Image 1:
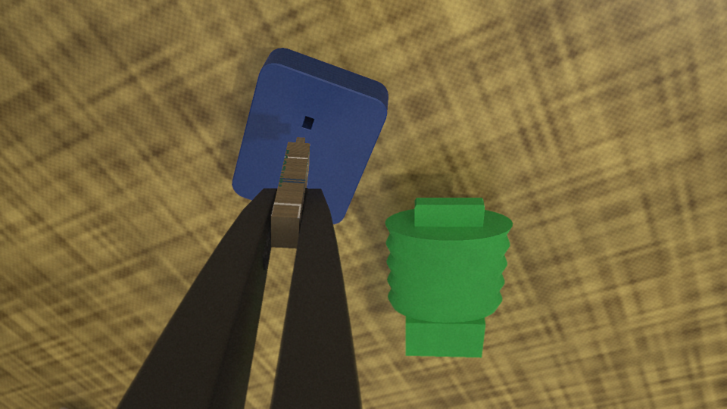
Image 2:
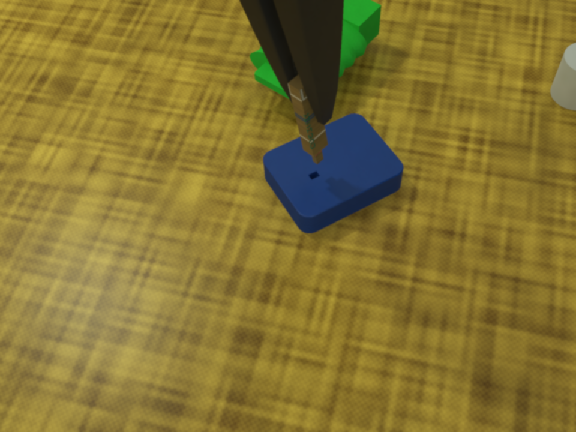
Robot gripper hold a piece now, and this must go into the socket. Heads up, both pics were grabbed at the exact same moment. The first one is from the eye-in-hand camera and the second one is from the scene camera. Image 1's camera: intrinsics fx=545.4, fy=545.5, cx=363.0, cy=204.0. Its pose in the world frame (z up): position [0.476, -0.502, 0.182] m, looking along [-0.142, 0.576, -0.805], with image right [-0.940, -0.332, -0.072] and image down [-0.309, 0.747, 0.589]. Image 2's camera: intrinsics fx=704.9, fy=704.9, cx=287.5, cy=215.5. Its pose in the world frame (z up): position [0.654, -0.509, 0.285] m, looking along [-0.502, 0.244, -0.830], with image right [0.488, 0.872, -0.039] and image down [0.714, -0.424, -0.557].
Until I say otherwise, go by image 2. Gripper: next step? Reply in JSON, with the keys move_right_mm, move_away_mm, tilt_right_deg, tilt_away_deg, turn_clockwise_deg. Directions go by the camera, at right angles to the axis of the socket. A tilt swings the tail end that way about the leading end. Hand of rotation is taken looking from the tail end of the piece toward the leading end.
{"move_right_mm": -2.1, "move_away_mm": -1.0, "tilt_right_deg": 7, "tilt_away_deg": 0, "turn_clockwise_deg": 15}
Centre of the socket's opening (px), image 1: (308, 123)
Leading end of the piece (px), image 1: (300, 142)
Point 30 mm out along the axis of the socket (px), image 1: (292, 169)
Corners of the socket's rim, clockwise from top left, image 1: (305, 116), (314, 119), (310, 130), (301, 127)
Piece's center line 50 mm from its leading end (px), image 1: (286, 225)
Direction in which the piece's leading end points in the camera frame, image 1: [-0.02, -0.52, 0.85]
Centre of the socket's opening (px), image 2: (314, 175)
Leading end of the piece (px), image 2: (318, 160)
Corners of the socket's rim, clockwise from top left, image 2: (308, 174), (316, 170), (320, 175), (311, 179)
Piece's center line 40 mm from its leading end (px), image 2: (306, 102)
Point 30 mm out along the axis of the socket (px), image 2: (313, 134)
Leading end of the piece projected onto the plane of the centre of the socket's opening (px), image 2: (318, 173)
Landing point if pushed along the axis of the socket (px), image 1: (305, 128)

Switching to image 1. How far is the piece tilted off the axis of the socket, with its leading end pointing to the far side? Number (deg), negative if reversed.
6
